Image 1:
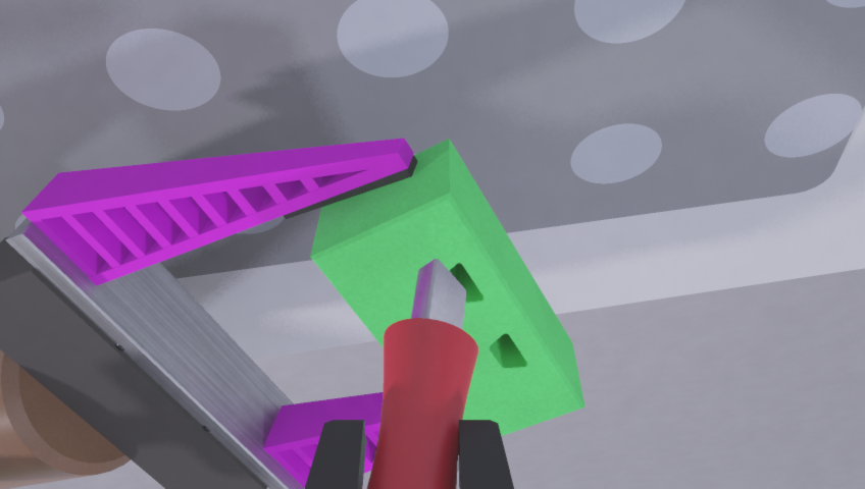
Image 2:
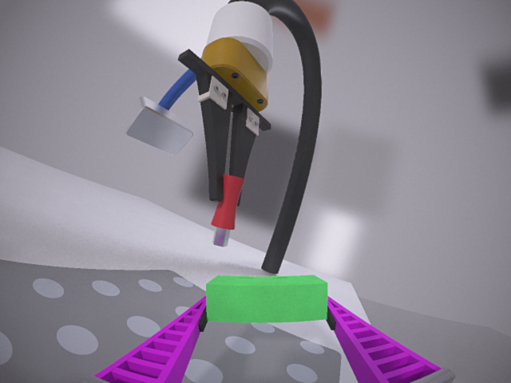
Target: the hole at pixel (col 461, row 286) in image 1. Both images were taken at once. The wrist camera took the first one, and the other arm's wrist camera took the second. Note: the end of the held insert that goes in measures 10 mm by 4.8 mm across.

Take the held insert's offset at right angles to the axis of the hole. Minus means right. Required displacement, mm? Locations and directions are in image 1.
-4 mm

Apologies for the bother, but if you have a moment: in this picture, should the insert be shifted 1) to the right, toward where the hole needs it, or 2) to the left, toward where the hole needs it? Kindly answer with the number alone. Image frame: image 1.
1

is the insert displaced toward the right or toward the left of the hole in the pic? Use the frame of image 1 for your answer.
toward the left

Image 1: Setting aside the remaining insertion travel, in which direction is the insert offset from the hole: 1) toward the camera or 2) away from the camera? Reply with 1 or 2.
1

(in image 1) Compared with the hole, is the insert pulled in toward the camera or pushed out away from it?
Pulled in

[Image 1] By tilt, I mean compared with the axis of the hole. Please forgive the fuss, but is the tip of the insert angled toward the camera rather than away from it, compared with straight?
Yes

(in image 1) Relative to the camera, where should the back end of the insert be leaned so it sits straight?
Toward the camera

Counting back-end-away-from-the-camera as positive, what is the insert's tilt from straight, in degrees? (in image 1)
17 degrees

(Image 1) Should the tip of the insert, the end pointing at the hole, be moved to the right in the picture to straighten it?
No

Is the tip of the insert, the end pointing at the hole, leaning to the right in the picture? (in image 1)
Yes

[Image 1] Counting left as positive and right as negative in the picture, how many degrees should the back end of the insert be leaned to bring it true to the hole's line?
-6°
